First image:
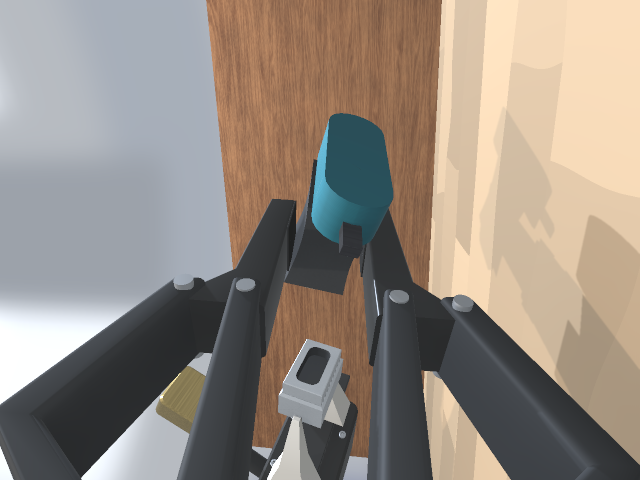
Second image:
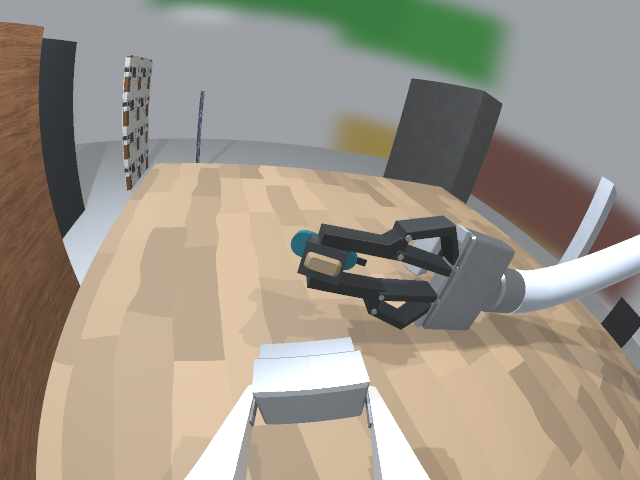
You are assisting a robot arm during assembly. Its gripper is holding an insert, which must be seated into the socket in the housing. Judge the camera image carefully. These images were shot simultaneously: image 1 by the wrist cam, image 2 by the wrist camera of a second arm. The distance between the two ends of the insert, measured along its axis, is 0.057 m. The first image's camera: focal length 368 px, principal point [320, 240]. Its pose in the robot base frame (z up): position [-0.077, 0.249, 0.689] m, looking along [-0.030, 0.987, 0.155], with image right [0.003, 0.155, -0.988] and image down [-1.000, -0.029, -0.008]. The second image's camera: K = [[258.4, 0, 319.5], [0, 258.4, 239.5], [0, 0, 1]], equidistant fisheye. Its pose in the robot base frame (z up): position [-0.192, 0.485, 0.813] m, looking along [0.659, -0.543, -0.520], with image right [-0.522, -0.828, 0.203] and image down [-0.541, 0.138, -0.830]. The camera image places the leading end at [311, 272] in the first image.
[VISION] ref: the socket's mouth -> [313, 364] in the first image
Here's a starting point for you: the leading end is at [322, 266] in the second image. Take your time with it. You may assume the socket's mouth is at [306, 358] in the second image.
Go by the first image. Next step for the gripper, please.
Tilt the insert's rear end 12 degrees to the left and 13 degrees further from the camera, pivoting on its leading end. Twist it 19 degrees clockwise, as seen from its rear end. Move the insert 4.6 mm to the right and 14.9 mm further from the camera. Then push it straight in.
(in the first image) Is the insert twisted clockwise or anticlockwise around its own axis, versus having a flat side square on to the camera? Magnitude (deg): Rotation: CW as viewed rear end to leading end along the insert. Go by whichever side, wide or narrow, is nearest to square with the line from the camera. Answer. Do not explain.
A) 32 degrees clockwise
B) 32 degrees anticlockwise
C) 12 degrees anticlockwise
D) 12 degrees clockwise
C
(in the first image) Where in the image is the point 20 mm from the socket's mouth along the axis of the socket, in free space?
[316, 337]
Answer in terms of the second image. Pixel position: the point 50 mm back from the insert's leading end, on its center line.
[324, 249]
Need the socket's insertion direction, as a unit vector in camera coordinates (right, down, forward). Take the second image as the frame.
[0.12, 0.42, -0.90]
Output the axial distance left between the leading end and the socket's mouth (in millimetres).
70.4 mm
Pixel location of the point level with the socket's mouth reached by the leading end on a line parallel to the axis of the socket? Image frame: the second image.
[345, 354]
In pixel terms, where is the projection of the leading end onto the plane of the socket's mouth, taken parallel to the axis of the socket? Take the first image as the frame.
[303, 387]
